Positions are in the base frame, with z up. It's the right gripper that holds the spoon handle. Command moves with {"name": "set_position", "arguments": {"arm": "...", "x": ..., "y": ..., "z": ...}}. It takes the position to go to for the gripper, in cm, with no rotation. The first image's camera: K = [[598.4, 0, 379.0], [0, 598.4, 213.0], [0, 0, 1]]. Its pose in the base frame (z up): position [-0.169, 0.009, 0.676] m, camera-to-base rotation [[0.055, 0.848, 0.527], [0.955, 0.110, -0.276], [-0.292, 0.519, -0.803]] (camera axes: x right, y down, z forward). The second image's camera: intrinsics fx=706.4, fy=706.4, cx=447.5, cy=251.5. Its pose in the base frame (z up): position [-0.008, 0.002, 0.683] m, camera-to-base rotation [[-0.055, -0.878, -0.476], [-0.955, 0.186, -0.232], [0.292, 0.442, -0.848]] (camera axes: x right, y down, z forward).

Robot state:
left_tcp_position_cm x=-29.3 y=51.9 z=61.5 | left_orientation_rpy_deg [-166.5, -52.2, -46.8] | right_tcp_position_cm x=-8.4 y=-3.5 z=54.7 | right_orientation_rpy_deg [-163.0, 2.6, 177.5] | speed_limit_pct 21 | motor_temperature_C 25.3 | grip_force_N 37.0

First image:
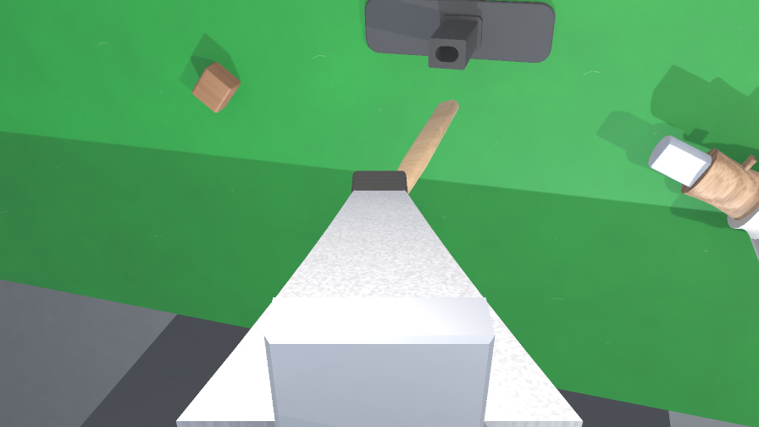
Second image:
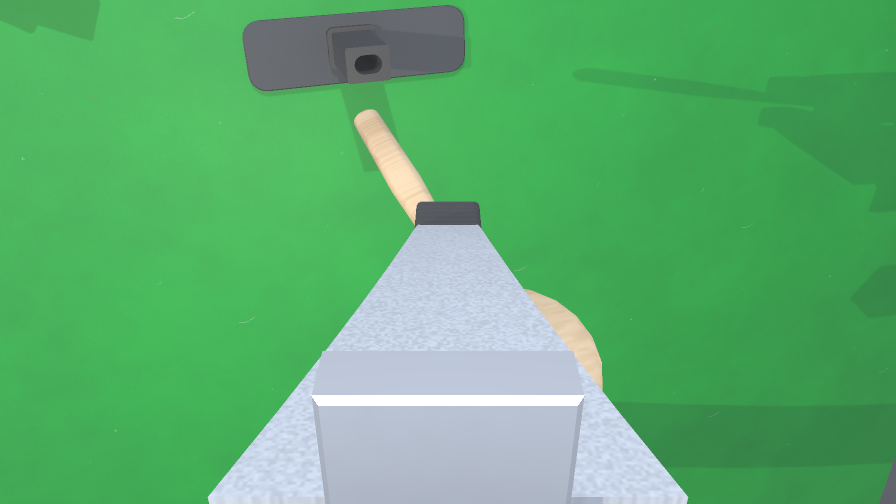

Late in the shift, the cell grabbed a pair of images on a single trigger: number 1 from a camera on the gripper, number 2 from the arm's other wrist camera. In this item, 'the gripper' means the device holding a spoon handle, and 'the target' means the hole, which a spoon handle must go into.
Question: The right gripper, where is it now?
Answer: x=-8.4 y=-3.5 z=54.7
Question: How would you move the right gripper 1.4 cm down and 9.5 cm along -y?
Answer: {"name": "set_position", "arguments": {"arm": "right", "x": -8.4, "y": -13.0, "z": 53.3}}
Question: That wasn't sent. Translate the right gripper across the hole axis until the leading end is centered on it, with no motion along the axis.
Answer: {"name": "set_position", "arguments": {"arm": "right", "x": -8.3, "y": -5.0, "z": 54.7}}
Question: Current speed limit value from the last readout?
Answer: 21%
